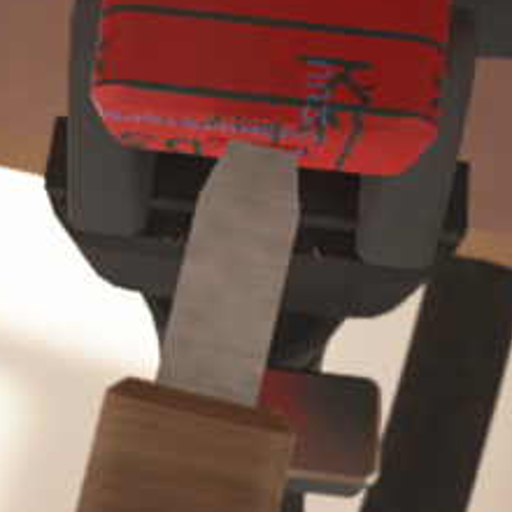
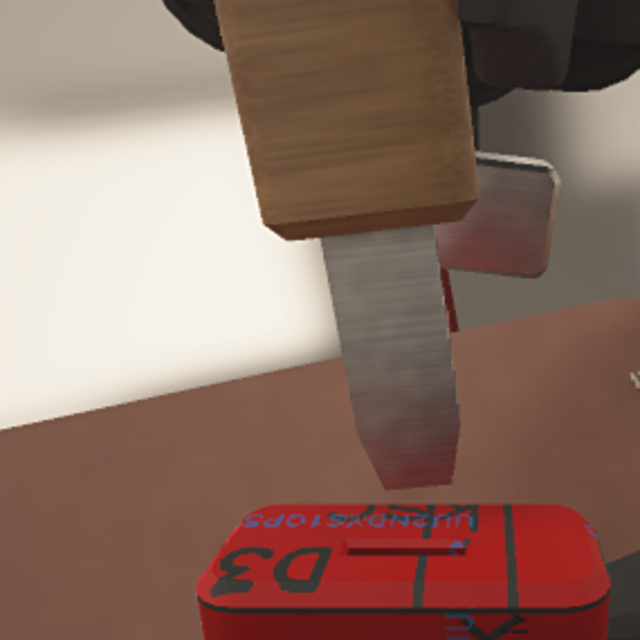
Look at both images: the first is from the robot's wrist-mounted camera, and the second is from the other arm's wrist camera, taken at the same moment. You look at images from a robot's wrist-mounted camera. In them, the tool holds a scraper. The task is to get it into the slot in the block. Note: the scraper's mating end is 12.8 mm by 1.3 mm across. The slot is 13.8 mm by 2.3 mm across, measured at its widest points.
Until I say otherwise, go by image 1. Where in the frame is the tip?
[263, 146]

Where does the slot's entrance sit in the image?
[259, 147]

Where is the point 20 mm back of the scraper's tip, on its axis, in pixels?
[227, 299]

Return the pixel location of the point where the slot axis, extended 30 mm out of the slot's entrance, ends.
[234, 358]

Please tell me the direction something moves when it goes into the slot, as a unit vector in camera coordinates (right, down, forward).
[0.12, -0.99, 0.09]

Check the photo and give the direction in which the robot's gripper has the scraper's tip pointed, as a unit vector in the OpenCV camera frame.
[0.23, -0.97, 0.08]

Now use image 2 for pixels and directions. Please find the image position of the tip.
[418, 486]

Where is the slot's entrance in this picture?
[406, 547]

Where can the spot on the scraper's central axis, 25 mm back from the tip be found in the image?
[387, 292]

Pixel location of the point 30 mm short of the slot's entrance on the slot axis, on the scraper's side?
[395, 286]

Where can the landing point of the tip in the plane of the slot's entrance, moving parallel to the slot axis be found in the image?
[419, 508]

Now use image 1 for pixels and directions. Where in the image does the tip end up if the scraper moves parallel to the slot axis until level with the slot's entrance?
[266, 123]

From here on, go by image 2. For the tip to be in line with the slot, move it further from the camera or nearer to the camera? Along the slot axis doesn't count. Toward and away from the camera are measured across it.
Nearer

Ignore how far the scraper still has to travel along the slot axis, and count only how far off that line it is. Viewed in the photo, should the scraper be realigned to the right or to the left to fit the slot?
Left

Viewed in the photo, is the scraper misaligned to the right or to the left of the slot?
Right

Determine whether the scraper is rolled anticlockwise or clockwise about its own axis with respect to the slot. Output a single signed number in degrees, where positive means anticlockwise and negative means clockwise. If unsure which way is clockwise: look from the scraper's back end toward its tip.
-2

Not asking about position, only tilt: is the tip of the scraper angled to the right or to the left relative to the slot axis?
Right

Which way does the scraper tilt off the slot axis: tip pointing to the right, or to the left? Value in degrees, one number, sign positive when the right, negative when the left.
7

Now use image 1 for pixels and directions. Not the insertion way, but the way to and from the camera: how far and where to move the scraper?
9.8 mm farther from the camera
